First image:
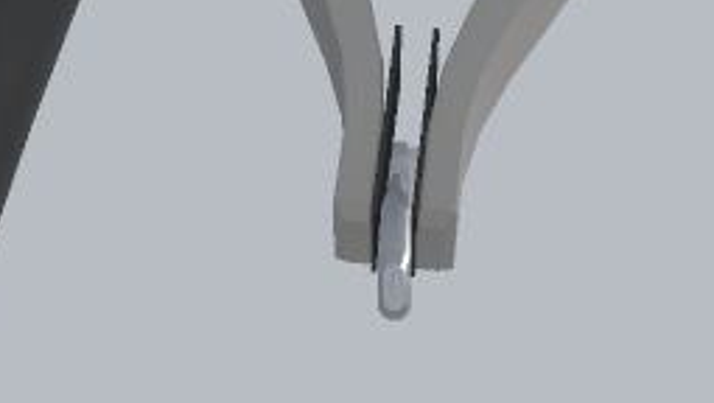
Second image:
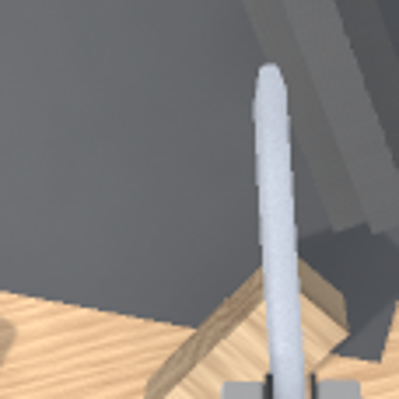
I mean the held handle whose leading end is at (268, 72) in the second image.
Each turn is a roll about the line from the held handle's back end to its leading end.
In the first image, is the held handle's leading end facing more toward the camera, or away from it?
toward
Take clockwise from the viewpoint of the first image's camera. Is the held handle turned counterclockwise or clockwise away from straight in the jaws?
counterclockwise
